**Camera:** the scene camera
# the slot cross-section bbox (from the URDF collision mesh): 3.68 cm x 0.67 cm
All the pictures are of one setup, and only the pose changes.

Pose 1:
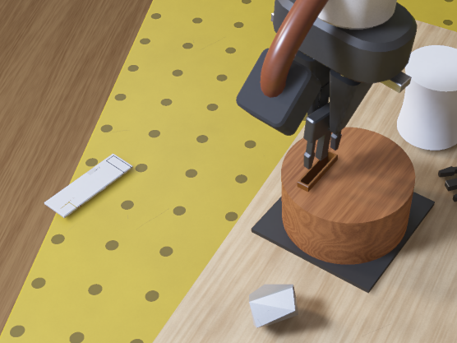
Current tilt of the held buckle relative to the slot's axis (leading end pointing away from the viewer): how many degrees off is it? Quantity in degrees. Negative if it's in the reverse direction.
0

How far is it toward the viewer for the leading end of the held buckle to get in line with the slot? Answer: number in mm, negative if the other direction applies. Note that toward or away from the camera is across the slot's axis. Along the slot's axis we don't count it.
-1

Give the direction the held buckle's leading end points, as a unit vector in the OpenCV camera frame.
[-0.15, 0.61, 0.78]

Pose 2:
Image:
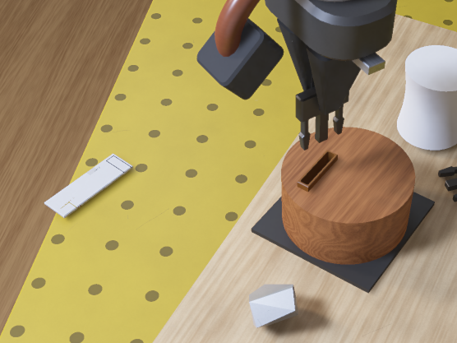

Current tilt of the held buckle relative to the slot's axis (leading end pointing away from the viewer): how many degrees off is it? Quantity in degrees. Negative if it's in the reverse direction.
0

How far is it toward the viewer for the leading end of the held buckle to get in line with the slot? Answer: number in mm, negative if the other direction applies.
1

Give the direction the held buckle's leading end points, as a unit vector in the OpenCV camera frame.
[-0.05, 0.61, 0.79]

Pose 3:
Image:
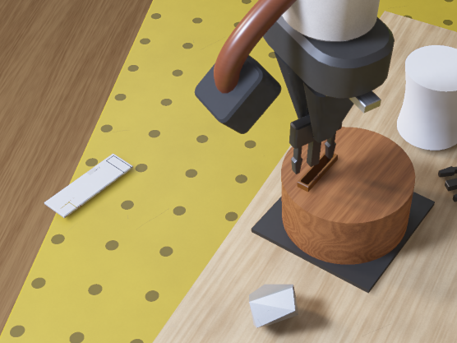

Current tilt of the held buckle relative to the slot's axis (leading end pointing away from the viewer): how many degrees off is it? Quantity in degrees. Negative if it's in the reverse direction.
2

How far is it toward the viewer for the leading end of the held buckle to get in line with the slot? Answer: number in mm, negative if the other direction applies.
-7

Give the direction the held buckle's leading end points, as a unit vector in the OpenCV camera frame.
[-0.11, 0.58, 0.81]

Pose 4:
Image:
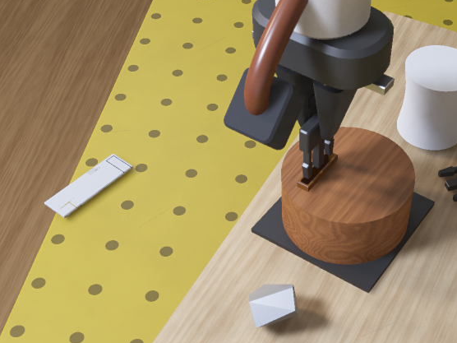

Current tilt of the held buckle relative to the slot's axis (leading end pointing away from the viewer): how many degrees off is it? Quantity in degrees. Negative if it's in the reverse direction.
0

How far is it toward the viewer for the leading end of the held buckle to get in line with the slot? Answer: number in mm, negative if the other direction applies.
0

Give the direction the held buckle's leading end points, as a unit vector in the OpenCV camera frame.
[-0.05, 0.61, 0.79]

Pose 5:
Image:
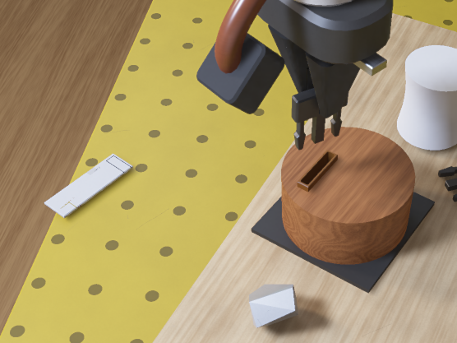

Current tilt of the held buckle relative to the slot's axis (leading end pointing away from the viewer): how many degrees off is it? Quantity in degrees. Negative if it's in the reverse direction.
3

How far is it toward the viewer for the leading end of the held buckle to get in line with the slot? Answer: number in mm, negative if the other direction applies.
-2

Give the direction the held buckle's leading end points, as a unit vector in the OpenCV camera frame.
[-0.09, 0.57, 0.81]

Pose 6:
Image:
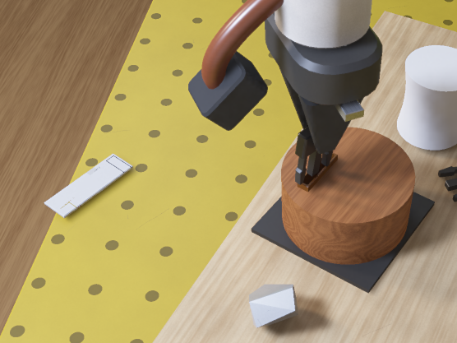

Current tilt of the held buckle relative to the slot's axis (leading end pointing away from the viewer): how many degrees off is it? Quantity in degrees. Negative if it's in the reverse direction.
-1

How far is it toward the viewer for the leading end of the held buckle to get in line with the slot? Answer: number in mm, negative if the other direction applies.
-7

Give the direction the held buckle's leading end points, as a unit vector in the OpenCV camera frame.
[-0.16, 0.62, 0.76]

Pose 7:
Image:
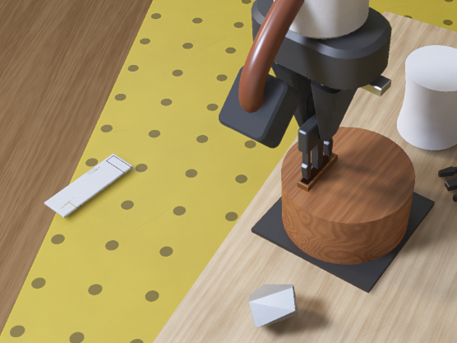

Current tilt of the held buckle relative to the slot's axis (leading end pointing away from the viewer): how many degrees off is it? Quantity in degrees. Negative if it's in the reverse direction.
0

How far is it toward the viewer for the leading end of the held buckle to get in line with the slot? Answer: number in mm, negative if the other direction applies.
0

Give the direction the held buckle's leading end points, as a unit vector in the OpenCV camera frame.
[-0.05, 0.62, 0.78]

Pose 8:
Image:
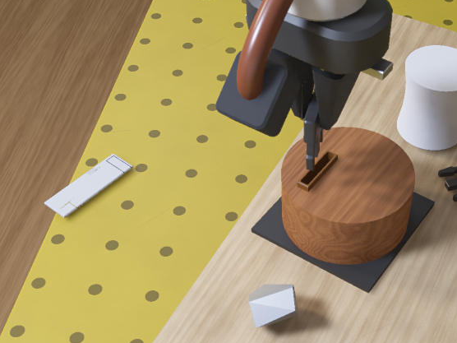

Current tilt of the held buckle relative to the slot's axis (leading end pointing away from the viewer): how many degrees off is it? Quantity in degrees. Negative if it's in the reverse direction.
0

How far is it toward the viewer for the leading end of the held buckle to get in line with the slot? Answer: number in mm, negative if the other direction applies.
-6

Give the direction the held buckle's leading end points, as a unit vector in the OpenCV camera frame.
[-0.05, 0.61, 0.79]
